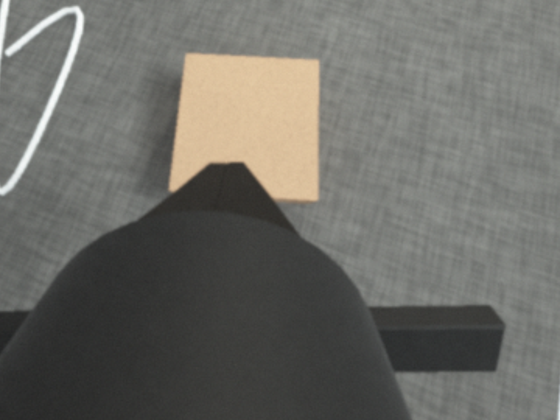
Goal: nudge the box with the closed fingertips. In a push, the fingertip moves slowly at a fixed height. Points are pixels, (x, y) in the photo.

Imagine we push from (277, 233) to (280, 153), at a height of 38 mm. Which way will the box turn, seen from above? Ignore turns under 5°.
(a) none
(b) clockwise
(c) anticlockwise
c
